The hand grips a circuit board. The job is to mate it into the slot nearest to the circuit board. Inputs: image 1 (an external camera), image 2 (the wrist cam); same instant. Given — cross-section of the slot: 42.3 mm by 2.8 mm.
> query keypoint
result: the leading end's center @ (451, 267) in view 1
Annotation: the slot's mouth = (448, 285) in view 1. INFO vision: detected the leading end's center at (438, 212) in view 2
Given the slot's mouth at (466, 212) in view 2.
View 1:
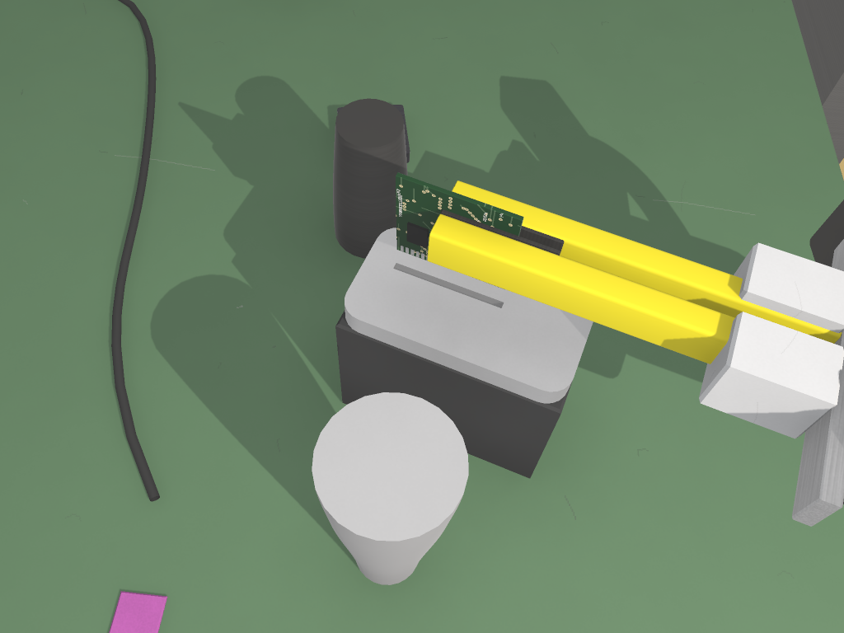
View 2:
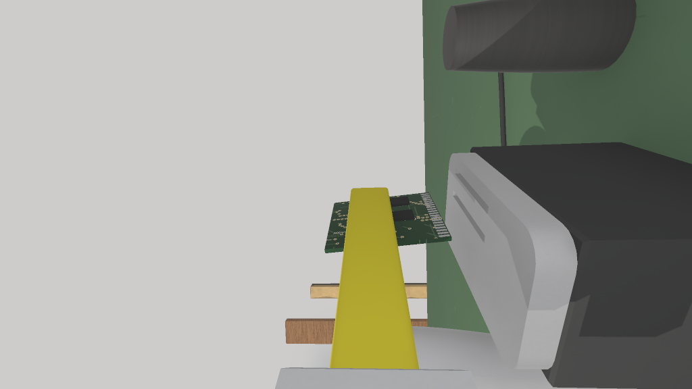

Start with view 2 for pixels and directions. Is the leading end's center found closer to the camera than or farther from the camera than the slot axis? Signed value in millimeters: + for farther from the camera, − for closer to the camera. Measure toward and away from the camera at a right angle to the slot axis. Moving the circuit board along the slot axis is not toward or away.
-0.3
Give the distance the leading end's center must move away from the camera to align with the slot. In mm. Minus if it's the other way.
0.3
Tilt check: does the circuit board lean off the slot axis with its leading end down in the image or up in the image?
up
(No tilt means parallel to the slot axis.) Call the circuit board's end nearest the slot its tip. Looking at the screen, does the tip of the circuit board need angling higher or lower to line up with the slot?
Lower
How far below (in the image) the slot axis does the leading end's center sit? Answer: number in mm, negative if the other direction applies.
-0.1
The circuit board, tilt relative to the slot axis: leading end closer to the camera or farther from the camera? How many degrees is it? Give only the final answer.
2° closer
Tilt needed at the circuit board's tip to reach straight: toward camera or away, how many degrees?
Away, 2°
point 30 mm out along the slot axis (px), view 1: (455, 234)
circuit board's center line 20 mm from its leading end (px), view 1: (454, 237)
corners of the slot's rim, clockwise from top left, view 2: (453, 190), (484, 235), (484, 243), (452, 195)
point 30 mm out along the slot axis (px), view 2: (389, 214)
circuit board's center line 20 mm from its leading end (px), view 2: (387, 218)
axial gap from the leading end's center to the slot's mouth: 10.8 mm
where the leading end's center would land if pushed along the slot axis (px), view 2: (466, 212)
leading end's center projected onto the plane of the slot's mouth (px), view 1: (448, 285)
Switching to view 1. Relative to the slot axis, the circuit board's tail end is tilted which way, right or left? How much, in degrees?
1° left
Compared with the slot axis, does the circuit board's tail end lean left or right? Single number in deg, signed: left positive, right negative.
1
